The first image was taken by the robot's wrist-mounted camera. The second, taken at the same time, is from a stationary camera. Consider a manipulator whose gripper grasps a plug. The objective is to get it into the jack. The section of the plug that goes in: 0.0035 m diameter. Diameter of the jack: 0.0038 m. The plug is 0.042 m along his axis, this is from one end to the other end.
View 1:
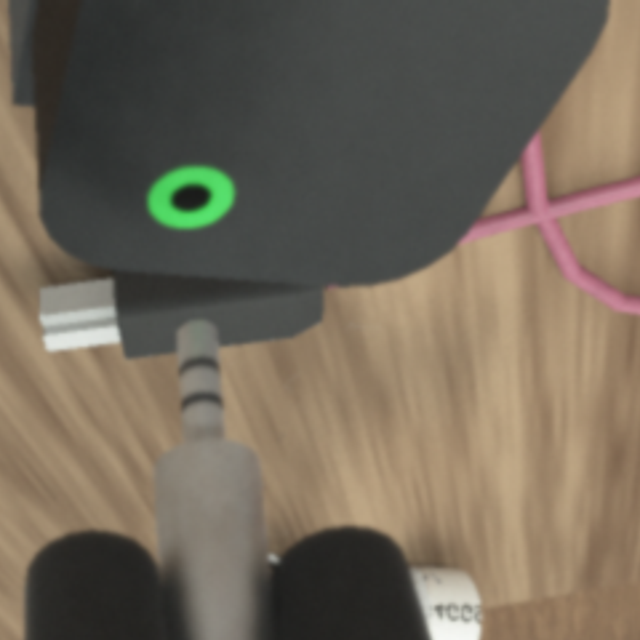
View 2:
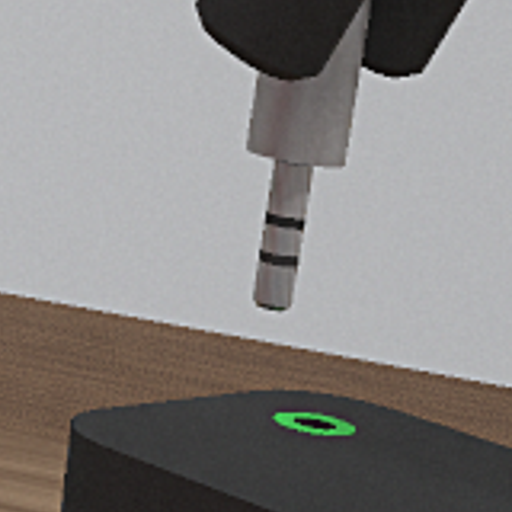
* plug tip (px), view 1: [196, 328]
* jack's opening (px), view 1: [190, 197]
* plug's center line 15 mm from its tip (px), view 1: [207, 478]
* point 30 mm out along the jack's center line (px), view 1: [222, 509]
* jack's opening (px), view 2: [314, 424]
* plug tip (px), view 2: [271, 307]
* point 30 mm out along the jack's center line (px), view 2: [356, 94]
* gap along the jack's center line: 9.4 mm
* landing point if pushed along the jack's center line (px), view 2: [258, 408]
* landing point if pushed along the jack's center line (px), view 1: [187, 241]
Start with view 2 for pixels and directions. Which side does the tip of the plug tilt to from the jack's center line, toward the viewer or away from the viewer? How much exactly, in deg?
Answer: toward, 1°
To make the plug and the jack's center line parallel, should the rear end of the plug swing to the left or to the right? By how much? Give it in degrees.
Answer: left, 2°
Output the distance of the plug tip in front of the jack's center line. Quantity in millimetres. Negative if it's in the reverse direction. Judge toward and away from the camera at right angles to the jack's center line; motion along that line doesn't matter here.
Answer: -2.3
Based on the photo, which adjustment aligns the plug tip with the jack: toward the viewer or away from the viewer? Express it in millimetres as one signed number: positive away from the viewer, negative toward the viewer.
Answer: -2.3
